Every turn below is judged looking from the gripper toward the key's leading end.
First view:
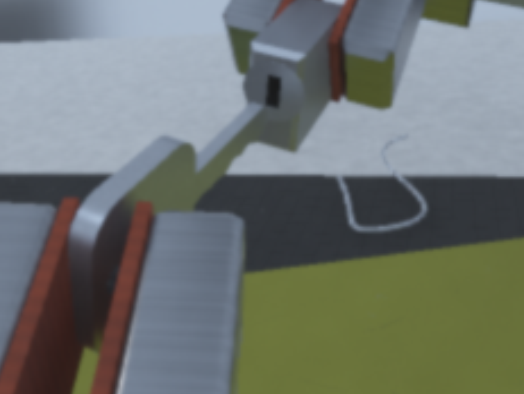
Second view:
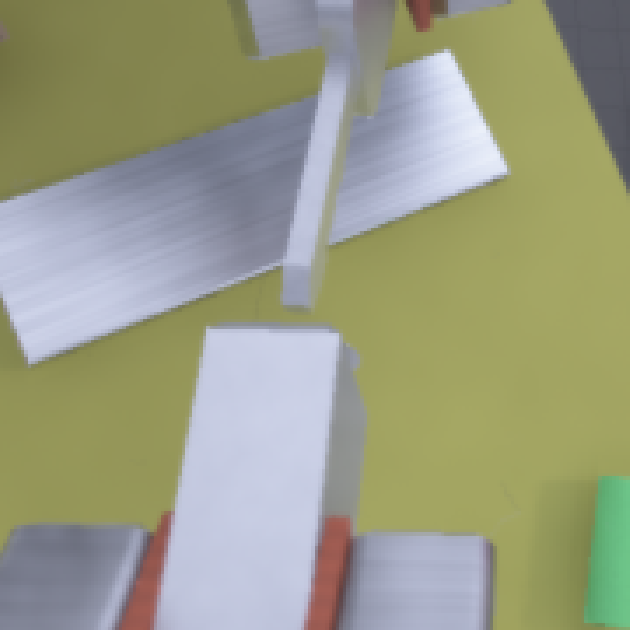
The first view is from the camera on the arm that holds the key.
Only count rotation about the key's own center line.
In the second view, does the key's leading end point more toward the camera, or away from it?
toward

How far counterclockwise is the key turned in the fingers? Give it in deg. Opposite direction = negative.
-2

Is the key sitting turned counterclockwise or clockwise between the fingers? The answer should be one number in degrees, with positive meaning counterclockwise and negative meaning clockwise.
-2
